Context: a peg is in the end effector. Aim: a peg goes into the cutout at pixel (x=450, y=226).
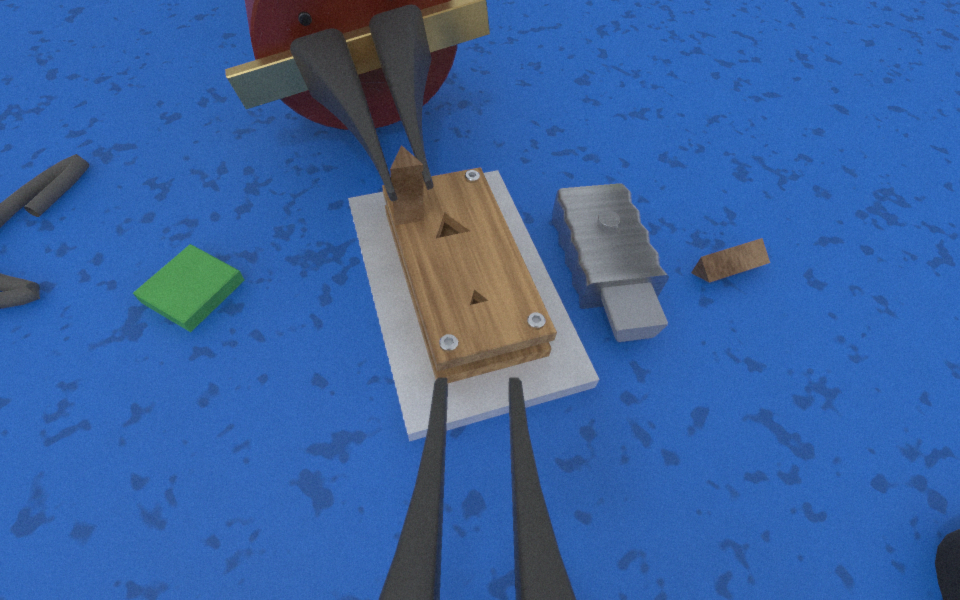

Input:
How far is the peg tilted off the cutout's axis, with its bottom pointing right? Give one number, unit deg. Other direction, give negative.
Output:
-2

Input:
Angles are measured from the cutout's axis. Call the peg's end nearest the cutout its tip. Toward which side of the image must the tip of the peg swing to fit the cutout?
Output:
Right
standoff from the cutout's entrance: 0.6 mm
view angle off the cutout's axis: 42 degrees
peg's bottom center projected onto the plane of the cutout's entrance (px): [407, 217]

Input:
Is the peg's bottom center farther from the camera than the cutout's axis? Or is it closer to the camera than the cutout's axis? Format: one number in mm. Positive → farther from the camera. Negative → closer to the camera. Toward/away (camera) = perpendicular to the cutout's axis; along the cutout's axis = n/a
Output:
+5.3

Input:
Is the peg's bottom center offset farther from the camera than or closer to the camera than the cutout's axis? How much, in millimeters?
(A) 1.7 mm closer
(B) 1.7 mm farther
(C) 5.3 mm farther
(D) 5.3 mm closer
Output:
C

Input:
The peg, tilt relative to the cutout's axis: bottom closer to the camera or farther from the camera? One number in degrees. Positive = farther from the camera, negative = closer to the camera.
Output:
+7

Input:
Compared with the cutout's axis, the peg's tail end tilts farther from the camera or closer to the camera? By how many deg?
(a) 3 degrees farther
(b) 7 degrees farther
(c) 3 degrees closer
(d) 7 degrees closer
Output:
d
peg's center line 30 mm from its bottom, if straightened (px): [402, 153]
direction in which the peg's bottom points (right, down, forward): [-0.09, 0.46, 0.88]

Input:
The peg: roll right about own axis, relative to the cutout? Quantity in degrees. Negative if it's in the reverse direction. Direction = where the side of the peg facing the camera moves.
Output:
-3
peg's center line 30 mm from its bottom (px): [405, 161]
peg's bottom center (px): [407, 216]
